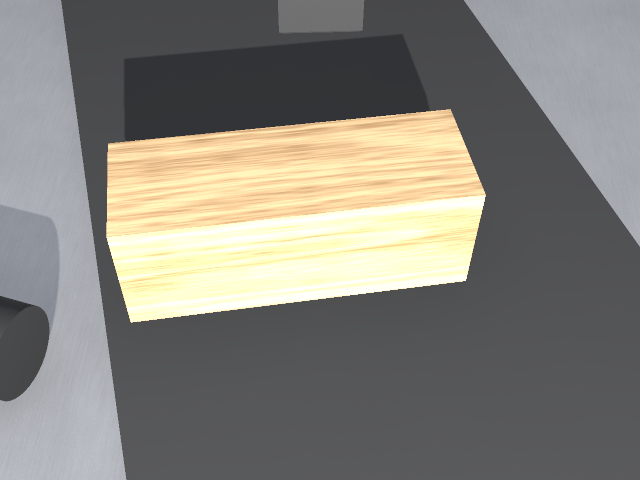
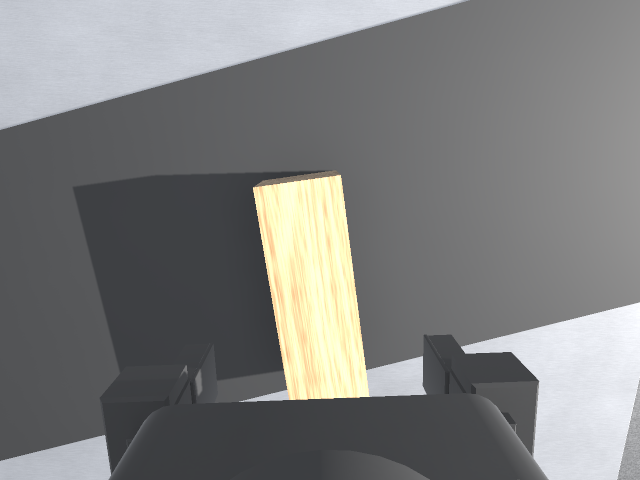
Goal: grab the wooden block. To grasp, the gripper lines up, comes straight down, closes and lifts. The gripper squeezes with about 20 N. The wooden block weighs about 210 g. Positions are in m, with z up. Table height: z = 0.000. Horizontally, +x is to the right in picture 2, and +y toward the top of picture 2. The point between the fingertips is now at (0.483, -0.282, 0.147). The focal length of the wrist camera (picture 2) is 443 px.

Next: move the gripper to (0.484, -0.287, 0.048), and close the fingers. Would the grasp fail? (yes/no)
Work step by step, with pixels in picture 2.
Open fingertips: (252, 293) and (382, 288)
Their height above the table: 0.048 m
Way in: clear.
The fingers overlap it by 0.004 m from their tips.
Width at the pads: 0.051 m
Once gripped, the pads press on it about 5° from head-on.
Weight: about 210 g
Center of mass: (314, 284), 0.003 m horizontally from the middle of where it's gripped
The pads can hold that.
Answer: no
